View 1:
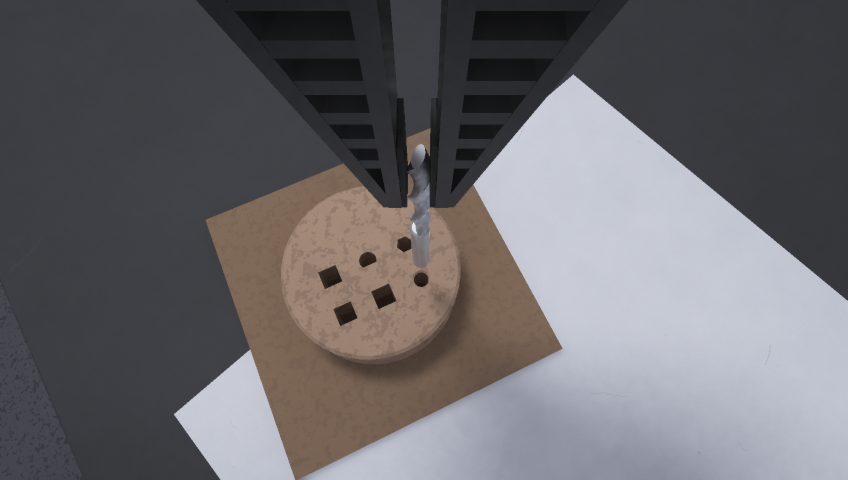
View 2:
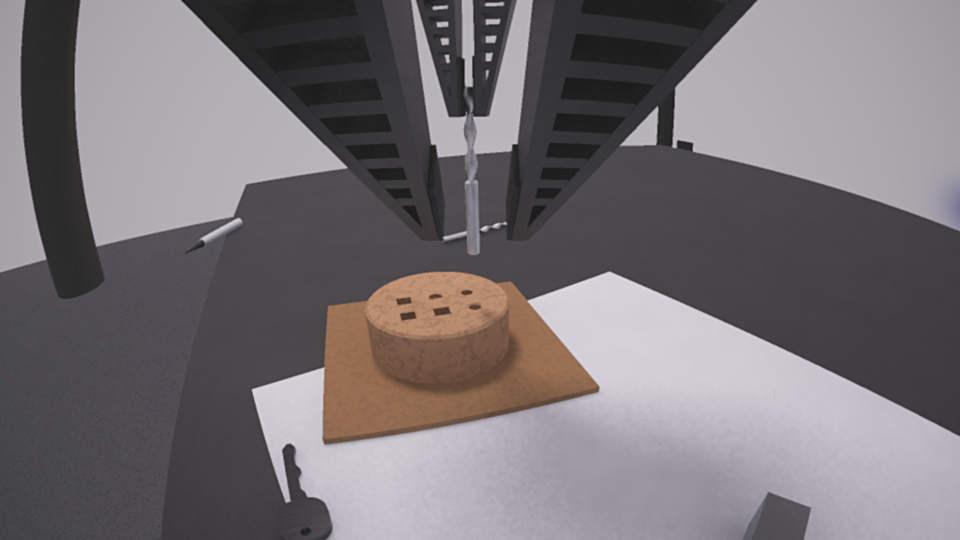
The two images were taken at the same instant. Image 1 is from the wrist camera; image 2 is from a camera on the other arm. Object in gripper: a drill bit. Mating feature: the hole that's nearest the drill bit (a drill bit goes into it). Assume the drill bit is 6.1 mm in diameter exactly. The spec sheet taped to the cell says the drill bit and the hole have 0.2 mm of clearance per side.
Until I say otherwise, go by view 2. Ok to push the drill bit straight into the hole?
Yes. It's lined up and straight, so push it straight in.
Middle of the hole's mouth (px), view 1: (421, 279)
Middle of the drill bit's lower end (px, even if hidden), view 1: (421, 260)
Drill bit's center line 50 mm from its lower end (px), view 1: (419, 209)
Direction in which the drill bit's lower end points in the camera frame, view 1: [0.00, 0.32, 0.95]
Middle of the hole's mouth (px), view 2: (474, 306)
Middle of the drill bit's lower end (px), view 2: (473, 253)
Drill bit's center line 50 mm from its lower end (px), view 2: (470, 151)
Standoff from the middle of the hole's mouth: 29.4 mm
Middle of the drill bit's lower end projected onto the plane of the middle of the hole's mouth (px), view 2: (475, 306)
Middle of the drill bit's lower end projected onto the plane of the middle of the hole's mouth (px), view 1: (421, 279)
